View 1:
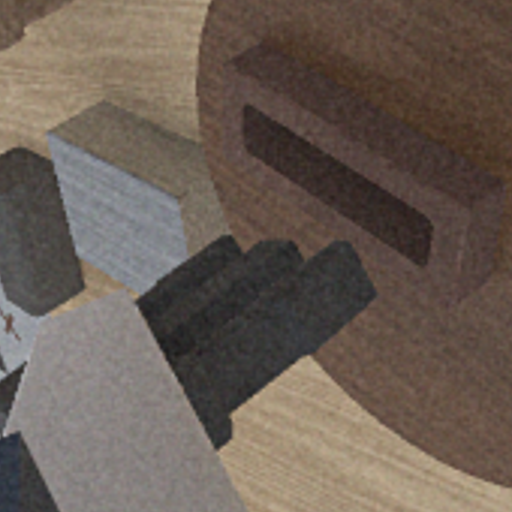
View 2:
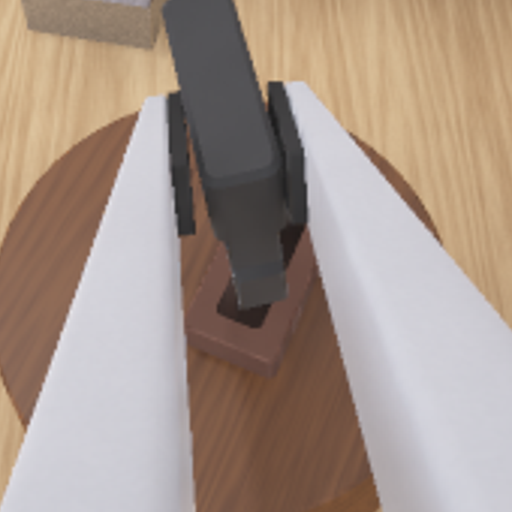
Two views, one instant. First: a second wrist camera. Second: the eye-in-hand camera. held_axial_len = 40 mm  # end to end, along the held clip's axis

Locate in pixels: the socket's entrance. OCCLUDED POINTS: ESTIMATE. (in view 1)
(331, 182)
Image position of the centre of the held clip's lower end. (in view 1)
(294, 263)
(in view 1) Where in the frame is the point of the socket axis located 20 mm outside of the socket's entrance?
(215, 256)
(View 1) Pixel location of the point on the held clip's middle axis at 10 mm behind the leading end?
(235, 309)
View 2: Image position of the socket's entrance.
(272, 242)
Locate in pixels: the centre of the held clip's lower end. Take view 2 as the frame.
(245, 227)
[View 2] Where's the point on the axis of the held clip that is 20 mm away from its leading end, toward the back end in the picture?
(231, 157)
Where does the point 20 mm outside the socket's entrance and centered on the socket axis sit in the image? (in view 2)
(275, 182)
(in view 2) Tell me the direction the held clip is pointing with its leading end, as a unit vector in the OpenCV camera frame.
[0.15, 0.66, 0.73]
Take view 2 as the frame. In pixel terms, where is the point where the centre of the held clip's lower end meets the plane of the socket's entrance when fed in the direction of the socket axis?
(245, 260)
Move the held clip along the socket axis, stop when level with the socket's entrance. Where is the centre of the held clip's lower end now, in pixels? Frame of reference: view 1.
(360, 220)
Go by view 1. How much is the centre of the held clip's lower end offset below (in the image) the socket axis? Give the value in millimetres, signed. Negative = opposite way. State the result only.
6.1
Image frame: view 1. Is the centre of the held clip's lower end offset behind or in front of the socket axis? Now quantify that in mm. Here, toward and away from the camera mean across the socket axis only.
0.6 mm in front
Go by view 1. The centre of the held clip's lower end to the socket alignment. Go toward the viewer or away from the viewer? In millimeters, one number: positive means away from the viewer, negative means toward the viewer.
0.6
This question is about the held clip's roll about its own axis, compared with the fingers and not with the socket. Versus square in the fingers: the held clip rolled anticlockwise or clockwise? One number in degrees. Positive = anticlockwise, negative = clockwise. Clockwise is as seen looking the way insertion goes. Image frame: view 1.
6
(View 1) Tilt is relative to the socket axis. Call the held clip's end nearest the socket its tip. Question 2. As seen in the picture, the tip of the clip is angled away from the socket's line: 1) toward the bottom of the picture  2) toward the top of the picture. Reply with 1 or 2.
2
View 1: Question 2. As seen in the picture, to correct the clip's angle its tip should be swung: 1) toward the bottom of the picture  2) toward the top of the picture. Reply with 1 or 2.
1
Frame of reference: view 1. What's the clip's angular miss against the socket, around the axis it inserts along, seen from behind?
35 degrees counterclockwise
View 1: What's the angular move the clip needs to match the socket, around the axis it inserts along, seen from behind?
35 degrees clockwise
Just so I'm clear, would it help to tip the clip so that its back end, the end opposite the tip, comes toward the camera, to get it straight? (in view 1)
Yes
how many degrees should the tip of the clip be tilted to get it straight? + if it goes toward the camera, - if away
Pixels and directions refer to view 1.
-5°
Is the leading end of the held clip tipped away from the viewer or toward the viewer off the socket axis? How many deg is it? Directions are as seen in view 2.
3° toward
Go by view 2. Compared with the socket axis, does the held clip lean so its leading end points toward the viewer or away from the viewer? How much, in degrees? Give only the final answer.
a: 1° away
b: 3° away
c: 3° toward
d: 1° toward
c
